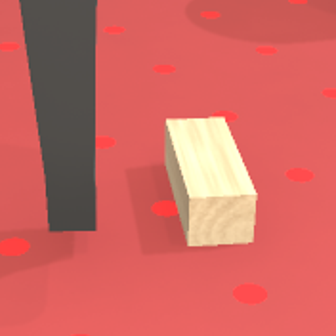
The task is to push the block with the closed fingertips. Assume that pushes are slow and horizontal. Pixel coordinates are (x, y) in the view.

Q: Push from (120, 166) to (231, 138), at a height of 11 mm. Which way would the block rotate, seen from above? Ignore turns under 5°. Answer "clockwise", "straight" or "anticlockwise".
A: clockwise
